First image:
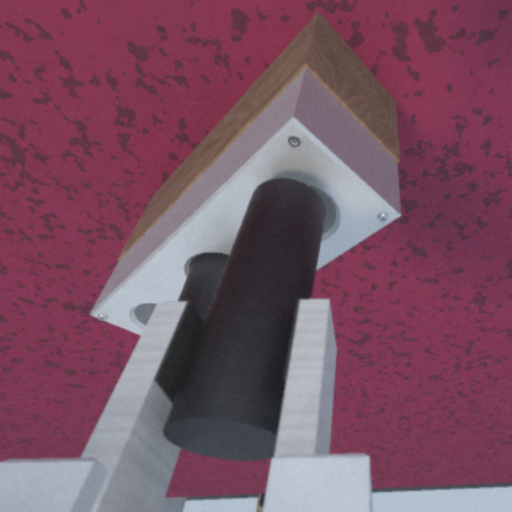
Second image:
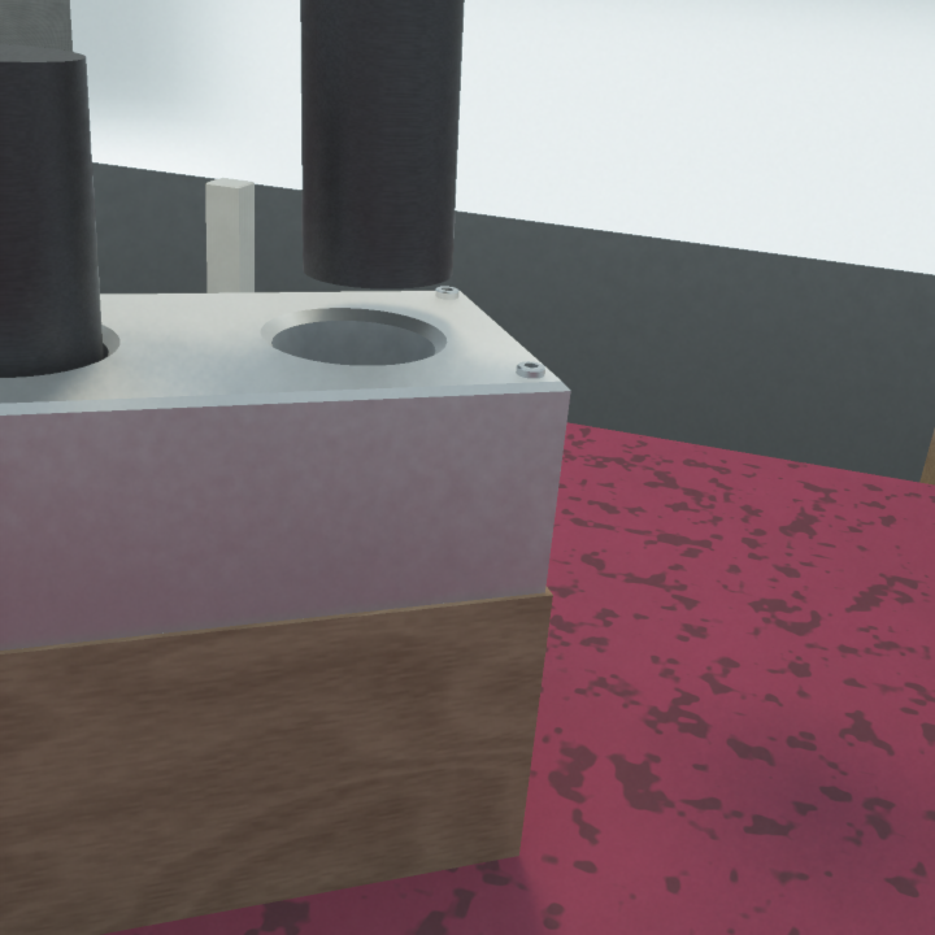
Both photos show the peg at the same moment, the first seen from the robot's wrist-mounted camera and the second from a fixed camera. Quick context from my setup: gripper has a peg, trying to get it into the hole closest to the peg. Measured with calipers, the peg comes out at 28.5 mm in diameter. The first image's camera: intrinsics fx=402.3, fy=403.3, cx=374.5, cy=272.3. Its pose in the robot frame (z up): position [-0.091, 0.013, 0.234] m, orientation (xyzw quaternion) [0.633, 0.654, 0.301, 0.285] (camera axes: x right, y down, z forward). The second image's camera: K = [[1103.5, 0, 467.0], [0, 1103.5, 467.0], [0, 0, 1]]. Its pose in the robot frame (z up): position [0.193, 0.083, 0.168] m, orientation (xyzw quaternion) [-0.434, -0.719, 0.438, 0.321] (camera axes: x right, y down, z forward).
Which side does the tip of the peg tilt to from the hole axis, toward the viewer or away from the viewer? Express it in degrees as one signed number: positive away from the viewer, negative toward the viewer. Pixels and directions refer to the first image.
0
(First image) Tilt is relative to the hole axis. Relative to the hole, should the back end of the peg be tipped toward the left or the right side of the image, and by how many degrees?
Toward the right side, 2 degrees
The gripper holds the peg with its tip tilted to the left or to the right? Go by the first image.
The tip is tilted to the right.
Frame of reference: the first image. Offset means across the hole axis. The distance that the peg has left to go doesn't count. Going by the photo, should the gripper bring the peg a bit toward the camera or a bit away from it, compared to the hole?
A bit away from the camera, 10.6 mm.
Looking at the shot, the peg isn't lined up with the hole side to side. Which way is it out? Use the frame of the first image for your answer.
Left
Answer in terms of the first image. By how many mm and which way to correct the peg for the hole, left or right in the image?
4.7 mm right
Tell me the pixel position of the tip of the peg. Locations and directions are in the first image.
[288, 209]
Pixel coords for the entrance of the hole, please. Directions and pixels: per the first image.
[299, 215]
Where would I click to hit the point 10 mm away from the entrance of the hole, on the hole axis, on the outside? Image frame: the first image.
[296, 232]
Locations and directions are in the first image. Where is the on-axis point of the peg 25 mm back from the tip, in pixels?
[276, 256]
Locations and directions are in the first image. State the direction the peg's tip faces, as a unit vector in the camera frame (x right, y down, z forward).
[0.03, -0.75, 0.66]
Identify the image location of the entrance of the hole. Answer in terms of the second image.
[354, 334]
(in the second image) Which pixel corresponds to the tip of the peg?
[378, 270]
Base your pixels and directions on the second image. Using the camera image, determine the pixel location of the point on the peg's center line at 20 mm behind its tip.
[379, 163]
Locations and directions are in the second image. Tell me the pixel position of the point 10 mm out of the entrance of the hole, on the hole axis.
[356, 282]
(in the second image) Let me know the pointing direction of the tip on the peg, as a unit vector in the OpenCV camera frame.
[-0.05, 0.92, 0.39]
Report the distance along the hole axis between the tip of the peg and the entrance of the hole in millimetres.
9.5 mm
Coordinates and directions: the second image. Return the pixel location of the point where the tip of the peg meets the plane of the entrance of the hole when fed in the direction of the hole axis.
[375, 318]
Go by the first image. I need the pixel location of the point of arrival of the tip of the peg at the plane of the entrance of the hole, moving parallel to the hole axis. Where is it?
[291, 193]
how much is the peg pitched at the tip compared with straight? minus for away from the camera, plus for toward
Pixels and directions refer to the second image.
+2°
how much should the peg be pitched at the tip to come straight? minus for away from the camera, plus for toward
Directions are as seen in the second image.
-2°
